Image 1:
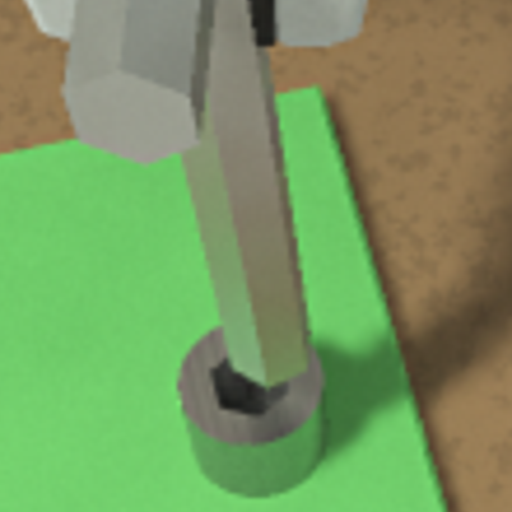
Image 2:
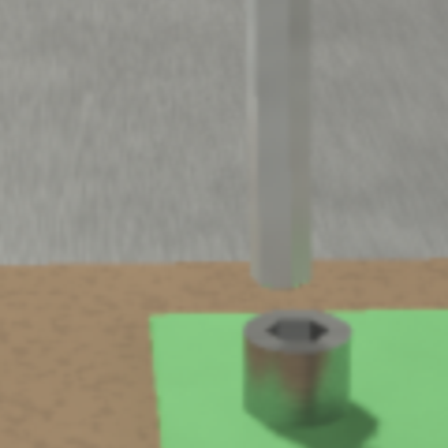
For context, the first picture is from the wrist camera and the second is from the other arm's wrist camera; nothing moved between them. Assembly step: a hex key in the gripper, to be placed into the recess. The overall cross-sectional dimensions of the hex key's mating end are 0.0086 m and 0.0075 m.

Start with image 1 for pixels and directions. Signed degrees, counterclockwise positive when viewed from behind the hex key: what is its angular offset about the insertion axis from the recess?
-18
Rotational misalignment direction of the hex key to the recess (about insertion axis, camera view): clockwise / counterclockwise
clockwise
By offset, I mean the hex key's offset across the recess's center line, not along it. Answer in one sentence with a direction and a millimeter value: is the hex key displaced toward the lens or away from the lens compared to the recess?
It is displaced 2.4 mm toward the lens.
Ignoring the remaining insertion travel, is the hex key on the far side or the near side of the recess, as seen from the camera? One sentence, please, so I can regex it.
It is on the near side.
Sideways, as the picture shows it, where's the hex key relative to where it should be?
Too far right
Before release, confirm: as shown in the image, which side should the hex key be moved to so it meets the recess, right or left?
Left
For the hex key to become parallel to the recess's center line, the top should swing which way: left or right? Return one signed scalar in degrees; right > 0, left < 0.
2
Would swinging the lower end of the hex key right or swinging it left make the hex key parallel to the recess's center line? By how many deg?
2° left
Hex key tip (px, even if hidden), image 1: x=272, y=352
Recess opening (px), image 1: x=250, y=381
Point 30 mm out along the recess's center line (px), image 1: x=220, y=196
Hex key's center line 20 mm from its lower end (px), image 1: x=248, y=232
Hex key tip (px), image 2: x=281, y=280
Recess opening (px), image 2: x=297, y=330
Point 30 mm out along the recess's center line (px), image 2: x=301, y=119
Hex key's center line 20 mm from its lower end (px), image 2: x=279, y=135
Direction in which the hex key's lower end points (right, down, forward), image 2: [-0.02, 0.89, 0.46]
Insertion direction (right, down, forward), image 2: [-0.04, 0.87, 0.49]
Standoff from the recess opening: 8.4 mm
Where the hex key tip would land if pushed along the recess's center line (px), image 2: x=280, y=337
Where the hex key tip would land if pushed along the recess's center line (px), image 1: x=278, y=397
